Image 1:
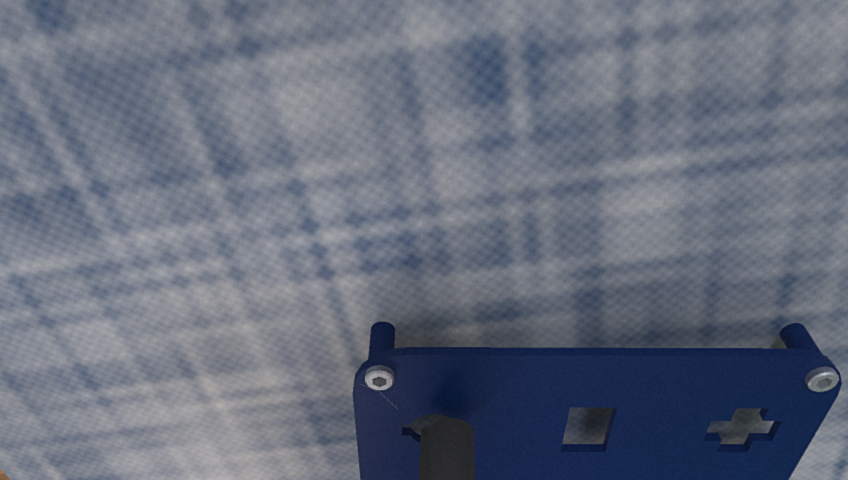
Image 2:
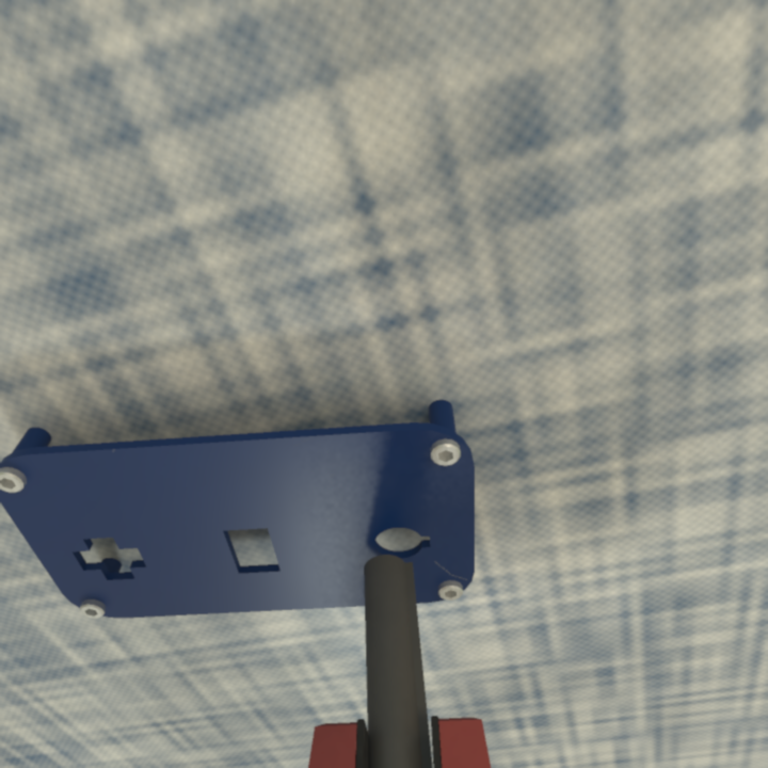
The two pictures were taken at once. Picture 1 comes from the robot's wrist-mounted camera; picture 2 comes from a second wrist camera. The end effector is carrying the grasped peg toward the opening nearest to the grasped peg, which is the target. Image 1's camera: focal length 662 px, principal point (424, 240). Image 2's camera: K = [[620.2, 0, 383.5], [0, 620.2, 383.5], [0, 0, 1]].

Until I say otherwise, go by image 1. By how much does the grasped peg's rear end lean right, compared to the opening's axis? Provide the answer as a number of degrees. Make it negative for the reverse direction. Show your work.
Tip at (451, 432)
10 mm back along its center line: (450, 477)
If it were straight, that would be at (453, 477)
The difference has a component of 2.5 px left
At about 5.41 px/mm, that's 2.5 / 5.41 = 0.5 mm
Its rear end leans asin(0.5 / 10) = 3° that way, so its tip points right
=> -3
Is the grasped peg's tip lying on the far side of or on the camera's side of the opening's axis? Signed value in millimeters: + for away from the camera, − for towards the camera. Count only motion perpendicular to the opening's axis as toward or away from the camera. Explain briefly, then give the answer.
Image 1: tip at (451, 432), opening at (433, 430)
Image 2: tip at (384, 568), opening at (399, 543)
Let g be the gap along the axis, d the offset away from image 1's camera, and s the offset to the right in image 1
s ≈ 3.5 mm
In image 1 it looks 0.5 mm out along the axis: 0.8 g + 0.6 d - 0.01 s = 0.5
In image 2 it looks 5.0 mm out along the axis: 0.78 g - 0.62 d + 0.06 s = 5.0
Solving: g = 3.3 mm, d = -3.5 mm
=> -3.5
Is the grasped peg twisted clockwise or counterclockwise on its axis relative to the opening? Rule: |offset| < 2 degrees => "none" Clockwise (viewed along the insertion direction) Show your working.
Across its tip, its midline runs from (424, 431) to (477, 433)
Matched to the opening, that would run from (424, 431) to (477, 433)
So it's rolled about 0°
=> none
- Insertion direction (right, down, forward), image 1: [0.00, -0.60, 0.80]
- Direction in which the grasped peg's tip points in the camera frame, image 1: [0.05, -0.60, 0.80]
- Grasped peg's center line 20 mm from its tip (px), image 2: (390, 658)
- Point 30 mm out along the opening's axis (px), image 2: (402, 683)
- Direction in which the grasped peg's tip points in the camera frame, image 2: [-0.05, -0.60, 0.80]
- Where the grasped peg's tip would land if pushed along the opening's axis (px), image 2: (384, 555)
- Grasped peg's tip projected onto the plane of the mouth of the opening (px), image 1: (450, 418)
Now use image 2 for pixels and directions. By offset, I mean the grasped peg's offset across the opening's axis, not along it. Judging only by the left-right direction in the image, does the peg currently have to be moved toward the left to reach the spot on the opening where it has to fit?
No
